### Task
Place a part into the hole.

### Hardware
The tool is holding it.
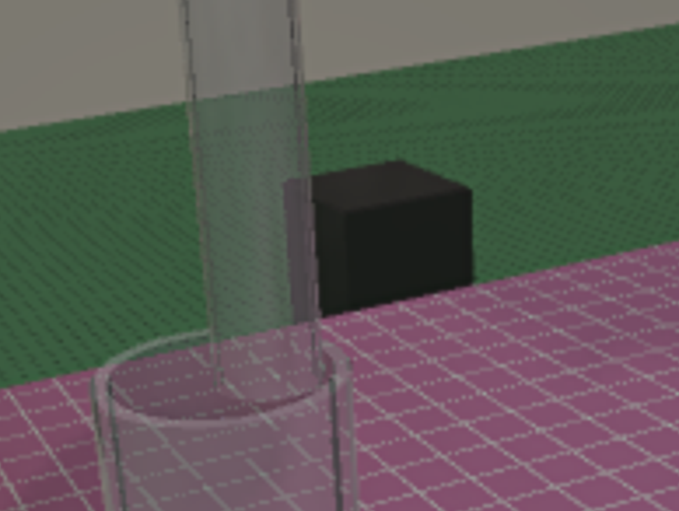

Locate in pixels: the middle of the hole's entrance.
(220, 373)

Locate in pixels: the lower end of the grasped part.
(268, 379)

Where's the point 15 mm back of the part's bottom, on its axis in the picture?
(253, 186)

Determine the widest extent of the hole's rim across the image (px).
228

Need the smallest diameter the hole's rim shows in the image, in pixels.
85

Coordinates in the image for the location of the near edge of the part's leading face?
(271, 400)

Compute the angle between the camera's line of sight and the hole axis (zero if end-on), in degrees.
68.2

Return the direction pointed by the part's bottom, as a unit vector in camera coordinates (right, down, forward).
[0.08, 0.92, 0.39]

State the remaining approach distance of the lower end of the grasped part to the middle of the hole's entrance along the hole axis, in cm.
0.02 cm

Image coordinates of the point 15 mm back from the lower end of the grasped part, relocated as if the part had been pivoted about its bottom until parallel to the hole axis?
(252, 186)

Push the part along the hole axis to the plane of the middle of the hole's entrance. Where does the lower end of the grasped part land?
(269, 381)

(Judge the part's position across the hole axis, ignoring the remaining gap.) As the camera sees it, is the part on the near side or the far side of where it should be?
the near side

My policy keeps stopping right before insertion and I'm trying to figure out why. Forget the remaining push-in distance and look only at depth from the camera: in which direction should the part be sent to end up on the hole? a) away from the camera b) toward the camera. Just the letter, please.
a

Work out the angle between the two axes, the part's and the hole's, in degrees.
0.3
